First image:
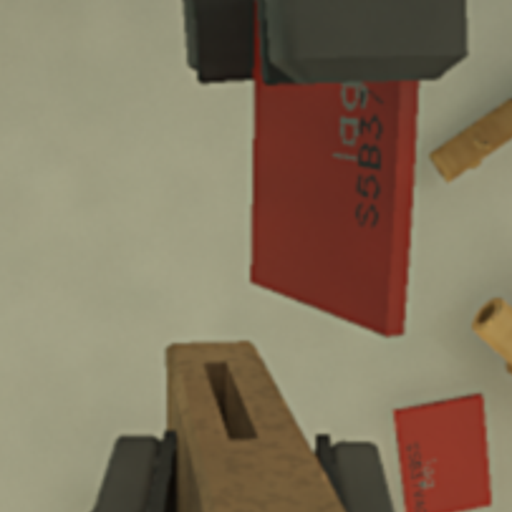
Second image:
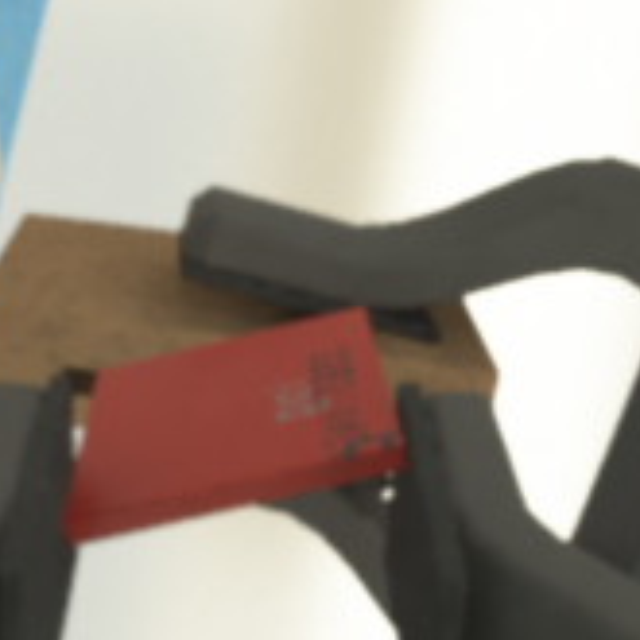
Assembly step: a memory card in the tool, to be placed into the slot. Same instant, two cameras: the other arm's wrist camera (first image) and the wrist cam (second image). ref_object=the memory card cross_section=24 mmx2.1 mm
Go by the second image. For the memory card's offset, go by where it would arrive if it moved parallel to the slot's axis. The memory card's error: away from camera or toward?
Toward the camera.

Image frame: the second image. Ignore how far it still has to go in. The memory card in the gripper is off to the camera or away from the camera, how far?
To the camera, 8.5 mm.

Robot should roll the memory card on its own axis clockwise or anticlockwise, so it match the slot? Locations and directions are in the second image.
clockwise

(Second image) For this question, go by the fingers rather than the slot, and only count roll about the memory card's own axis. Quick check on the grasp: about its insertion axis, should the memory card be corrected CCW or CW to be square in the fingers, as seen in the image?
CW

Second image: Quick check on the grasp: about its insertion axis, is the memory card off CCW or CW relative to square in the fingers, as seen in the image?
CCW

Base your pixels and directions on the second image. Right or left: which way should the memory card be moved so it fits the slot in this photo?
left

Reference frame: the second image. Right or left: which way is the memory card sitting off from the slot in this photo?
right
